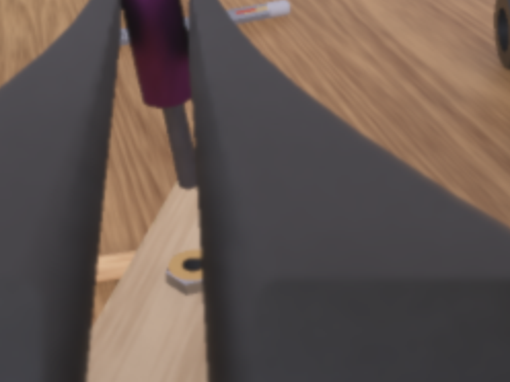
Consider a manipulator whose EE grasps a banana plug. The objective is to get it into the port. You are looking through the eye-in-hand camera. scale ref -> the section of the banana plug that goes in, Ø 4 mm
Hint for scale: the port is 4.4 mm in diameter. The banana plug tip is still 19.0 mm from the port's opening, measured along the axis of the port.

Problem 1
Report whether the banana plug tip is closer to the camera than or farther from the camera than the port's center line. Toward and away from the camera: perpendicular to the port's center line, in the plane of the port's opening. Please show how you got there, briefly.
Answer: Lower end at (190, 185), port at (193, 264)
Gap along the axis ≈ 19.0 mm
Pushed straight in, it lands at (195, 279)
Its miss has a component of 15.0 px closer to the camera
Scale that way ≈ 3.39 px/mm
Offset = 15.0 / 3.39 = 4.4 mm
So: Closer
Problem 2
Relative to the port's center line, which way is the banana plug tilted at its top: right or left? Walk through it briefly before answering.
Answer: Lower end at (190, 185)
30 mm back along its center line: (156, 29)
If it were straight, that would be at (180, 23)
The difference has a component of 23.8 px left
At about 6.03 px/mm, that's 23.8 / 6.03 = 3.9 mm
Its top leans asin(3.9 / 30) = 7° that way, so its lower end points right
So: Left
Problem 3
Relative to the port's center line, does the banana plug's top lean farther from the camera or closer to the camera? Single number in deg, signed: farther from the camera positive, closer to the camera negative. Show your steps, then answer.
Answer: Lower end at (190, 185)
30 mm back along its center line: (156, 29)
If it were straight, that would be at (180, 23)
The difference has a component of 2.2 px closer to the camera
At about 2.15 px/mm, that's 2.2 / 2.15 = 1.0 mm
Its top leans asin(1.0 / 30) = 2° that way, so its lower end points farther from the camera
So: -2
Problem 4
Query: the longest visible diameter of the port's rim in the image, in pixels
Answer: 24 px
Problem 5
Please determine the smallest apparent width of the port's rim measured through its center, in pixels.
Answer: 14 px
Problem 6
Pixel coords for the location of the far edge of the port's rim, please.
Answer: (193, 257)
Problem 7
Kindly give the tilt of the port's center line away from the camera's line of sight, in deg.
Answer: 55°
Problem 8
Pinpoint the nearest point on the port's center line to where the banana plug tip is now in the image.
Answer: (187, 172)
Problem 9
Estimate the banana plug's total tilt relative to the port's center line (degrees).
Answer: 8°
